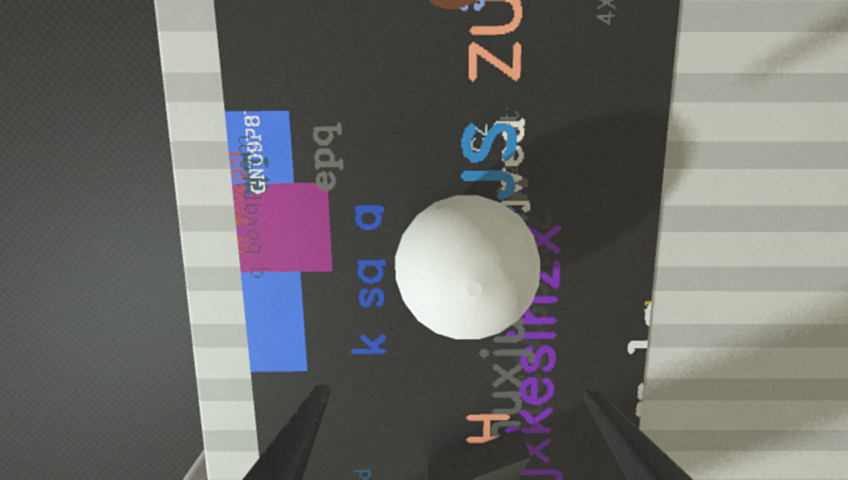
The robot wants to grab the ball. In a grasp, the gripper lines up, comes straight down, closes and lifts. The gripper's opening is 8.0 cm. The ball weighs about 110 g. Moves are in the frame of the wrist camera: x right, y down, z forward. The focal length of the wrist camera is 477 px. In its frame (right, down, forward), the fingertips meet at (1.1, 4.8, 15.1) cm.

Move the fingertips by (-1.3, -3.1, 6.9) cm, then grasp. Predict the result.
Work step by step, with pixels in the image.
Open fingertips: (331, 275) and (504, 279)
Their height above the table: 5.0 cm
Way in: a finger hits the ball at (510, 291).
Answer: A finger hits the ball on the way in.

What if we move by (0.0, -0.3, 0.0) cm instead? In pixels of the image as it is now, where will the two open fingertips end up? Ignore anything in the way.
(330, 381) and (583, 386)

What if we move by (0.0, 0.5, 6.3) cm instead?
(358, 355) and (536, 359)
